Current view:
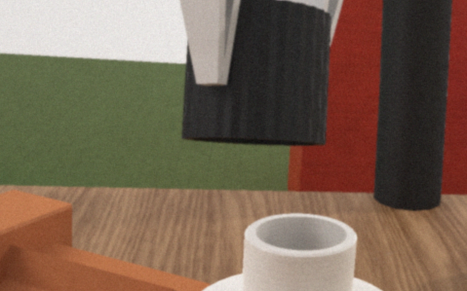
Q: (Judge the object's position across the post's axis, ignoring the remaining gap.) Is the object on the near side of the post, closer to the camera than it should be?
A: Yes
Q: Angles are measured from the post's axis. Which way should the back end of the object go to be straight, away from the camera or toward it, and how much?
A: Toward the camera, 18.3 degrees.
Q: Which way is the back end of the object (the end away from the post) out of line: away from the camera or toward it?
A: Away from the camera
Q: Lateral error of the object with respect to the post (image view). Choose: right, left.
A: Left
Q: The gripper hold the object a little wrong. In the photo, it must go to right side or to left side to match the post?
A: Right side
